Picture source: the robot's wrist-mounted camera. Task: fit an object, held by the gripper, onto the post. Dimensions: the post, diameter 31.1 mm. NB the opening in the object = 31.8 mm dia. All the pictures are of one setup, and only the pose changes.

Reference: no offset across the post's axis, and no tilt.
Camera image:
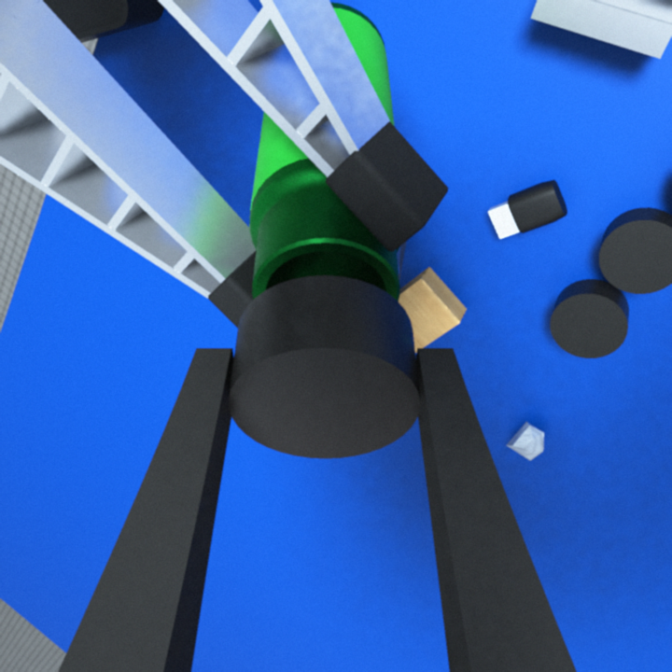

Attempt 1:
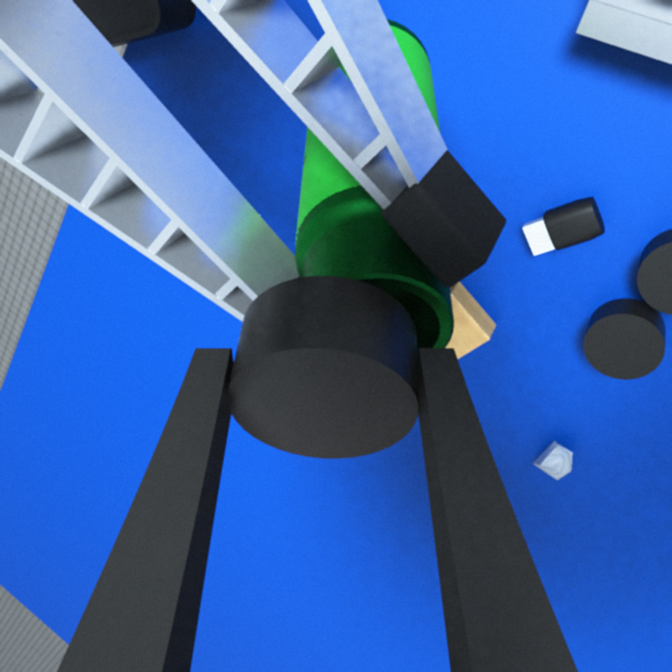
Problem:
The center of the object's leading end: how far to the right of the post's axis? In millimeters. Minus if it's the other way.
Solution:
-9

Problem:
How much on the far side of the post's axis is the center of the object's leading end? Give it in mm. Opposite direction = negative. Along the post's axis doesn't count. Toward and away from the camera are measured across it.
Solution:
-1

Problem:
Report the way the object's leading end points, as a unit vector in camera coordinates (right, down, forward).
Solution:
[0.07, -0.75, 0.66]

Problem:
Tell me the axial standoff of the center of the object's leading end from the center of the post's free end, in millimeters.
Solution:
2 mm

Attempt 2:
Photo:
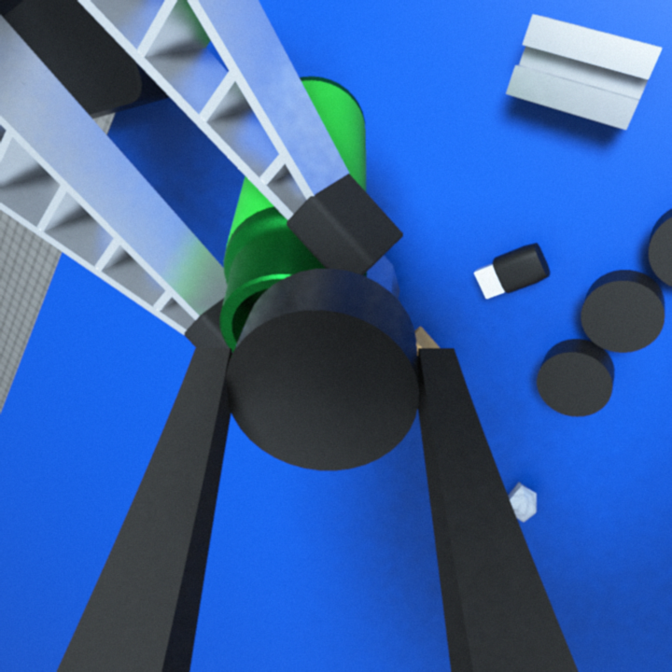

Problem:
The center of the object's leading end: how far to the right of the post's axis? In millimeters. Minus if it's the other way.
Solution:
9

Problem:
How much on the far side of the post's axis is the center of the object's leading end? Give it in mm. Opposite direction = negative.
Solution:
-10

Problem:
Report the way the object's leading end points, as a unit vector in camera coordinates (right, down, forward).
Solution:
[0.09, -0.49, 0.87]

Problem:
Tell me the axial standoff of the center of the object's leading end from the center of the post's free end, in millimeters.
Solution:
14 mm
